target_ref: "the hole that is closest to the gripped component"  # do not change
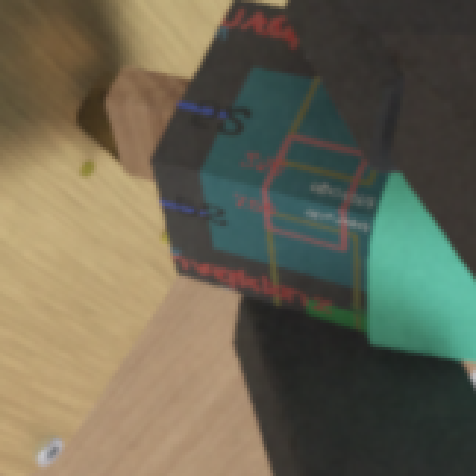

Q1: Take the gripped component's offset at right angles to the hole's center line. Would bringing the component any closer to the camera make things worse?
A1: Yes
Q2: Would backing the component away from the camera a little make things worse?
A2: No
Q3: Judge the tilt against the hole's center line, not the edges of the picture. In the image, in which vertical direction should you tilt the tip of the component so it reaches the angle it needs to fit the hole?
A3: Up
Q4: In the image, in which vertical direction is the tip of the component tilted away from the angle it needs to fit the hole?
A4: Down
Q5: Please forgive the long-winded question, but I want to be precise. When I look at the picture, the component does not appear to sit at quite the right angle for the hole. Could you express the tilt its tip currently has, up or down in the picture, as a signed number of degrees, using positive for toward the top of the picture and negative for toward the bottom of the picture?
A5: -12°
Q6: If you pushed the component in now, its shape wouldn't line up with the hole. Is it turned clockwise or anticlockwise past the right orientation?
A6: It's turned clockwise past it.
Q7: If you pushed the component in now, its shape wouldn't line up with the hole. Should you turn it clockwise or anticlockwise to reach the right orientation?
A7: Turn it anticlockwise.
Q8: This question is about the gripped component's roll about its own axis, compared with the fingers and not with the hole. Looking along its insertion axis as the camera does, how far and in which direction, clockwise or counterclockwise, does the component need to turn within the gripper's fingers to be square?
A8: It needs to turn 31° clockwise in the fingers.
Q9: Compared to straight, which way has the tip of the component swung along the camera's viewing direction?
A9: Toward the camera
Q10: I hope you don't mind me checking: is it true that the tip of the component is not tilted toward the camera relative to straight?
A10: No
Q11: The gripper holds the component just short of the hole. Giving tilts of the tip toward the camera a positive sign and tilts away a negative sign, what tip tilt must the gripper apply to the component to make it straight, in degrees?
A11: -8°
